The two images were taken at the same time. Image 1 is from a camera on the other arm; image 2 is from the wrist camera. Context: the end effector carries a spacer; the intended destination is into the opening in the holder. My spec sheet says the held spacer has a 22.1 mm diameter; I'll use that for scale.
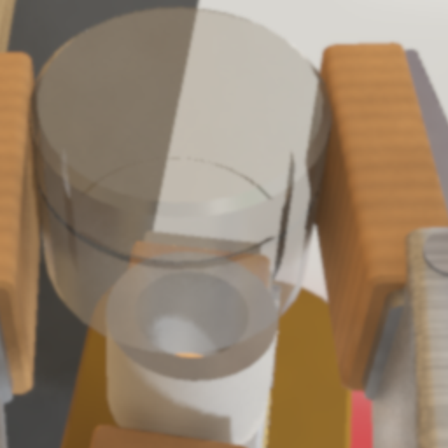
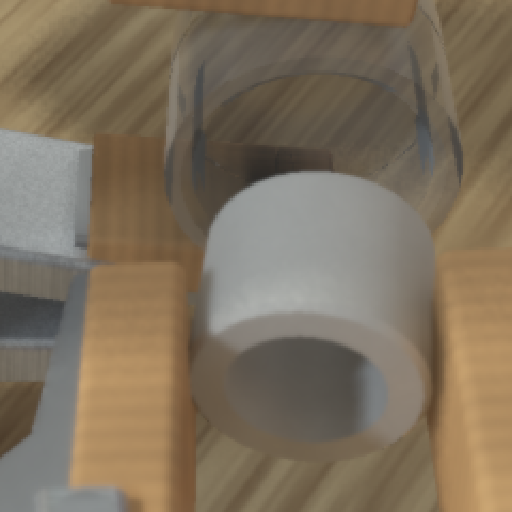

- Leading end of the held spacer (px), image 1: (191, 312)
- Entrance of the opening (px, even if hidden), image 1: (175, 242)
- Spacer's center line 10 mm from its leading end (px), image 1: (188, 362)
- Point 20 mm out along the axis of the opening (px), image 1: (173, 336)
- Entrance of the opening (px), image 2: (312, 180)
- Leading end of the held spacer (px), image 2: (319, 258)
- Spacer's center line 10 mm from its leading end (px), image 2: (311, 334)
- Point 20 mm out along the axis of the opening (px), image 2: (320, 318)
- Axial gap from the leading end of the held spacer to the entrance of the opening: 14.1 mm
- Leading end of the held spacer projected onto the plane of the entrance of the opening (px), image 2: (313, 163)
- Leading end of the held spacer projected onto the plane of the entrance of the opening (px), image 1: (194, 243)
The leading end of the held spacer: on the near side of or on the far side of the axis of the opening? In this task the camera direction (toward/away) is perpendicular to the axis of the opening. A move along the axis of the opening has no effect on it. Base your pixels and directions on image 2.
Near side
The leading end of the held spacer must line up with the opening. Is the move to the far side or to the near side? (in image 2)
Far side
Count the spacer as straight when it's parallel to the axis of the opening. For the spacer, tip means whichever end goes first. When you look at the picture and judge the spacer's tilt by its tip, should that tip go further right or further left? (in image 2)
The tip should go further left.
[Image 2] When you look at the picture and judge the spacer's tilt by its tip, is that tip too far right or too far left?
The tip is too far right.
